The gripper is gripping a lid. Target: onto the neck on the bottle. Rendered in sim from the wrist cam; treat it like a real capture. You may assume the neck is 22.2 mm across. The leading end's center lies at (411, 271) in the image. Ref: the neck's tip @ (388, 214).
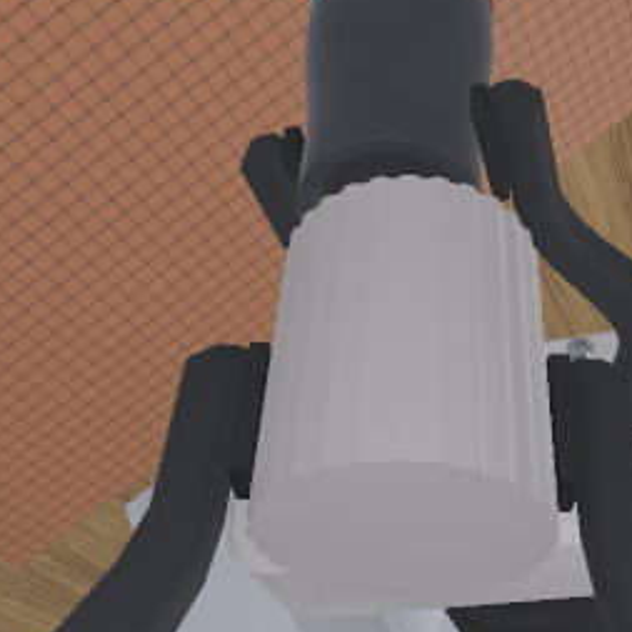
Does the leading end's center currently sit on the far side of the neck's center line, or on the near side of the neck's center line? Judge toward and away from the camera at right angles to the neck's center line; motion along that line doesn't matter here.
Near side
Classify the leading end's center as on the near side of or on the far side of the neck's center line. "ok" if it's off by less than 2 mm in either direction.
Near side
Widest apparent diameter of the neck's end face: 179 px
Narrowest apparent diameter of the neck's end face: 136 px
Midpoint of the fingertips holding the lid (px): (408, 364)
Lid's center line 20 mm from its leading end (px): (406, 427)
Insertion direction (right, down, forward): [0.03, -0.79, 0.61]
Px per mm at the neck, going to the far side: 6.4
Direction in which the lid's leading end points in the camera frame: [0.03, -0.81, 0.59]
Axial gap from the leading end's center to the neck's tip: 11.7 mm
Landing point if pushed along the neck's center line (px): (414, 199)
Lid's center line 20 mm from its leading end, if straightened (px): (405, 423)
